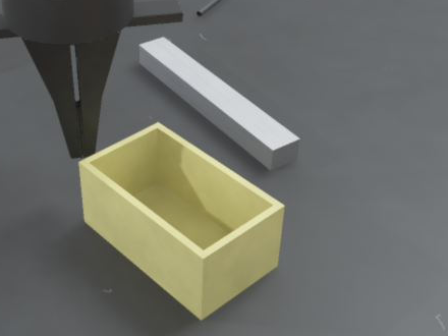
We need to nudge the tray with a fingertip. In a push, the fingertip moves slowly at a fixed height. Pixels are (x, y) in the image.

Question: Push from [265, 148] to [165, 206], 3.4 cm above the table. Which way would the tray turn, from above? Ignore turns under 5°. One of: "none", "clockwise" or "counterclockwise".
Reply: none
